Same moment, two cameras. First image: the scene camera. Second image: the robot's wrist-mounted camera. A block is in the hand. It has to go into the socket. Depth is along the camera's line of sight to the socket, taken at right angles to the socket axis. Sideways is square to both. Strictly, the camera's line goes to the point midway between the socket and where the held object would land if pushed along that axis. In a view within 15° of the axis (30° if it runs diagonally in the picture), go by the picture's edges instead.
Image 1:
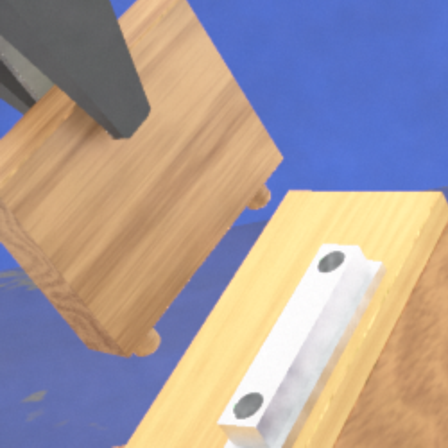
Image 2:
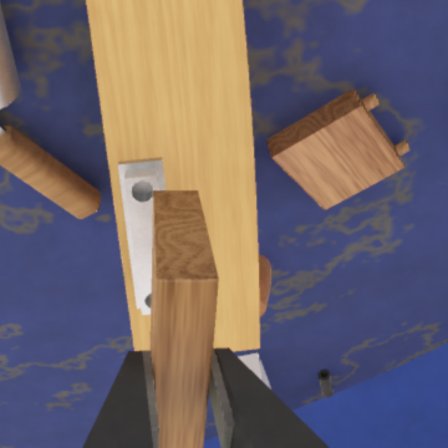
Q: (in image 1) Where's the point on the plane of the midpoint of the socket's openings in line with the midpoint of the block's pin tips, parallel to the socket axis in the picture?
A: [257, 345]
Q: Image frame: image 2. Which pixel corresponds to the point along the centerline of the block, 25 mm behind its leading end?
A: [175, 322]
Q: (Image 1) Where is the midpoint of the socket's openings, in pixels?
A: [291, 329]
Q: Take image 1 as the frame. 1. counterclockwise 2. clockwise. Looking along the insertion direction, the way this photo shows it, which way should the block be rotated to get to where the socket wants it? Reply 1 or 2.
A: 1
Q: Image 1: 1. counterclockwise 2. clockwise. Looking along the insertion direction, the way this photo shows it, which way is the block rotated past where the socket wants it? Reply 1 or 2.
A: 2
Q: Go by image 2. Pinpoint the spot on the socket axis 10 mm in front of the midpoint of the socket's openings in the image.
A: [149, 264]
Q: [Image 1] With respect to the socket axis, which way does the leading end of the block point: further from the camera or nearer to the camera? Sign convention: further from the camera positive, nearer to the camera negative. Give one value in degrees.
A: 0.5
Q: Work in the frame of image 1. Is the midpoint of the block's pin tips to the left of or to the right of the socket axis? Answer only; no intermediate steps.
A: Left
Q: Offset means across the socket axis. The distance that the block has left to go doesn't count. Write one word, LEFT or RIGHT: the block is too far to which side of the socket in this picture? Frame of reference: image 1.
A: LEFT
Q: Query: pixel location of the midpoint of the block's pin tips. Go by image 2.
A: [171, 271]
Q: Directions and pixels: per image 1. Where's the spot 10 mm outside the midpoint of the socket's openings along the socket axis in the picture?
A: [270, 298]
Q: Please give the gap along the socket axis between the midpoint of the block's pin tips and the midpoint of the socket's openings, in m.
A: 0.023
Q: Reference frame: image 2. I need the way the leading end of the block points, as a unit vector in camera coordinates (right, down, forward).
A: [0.04, -0.29, 0.96]
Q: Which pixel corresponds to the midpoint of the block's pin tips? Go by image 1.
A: [207, 271]
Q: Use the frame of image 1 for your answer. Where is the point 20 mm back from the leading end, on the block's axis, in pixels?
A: [159, 203]
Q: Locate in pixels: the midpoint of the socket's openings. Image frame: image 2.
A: [149, 249]
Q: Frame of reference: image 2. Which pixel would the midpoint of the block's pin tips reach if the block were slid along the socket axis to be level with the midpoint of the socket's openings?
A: [168, 234]
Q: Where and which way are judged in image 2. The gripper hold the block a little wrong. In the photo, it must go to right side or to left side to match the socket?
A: Left side
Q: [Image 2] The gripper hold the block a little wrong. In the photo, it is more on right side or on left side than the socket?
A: Right side
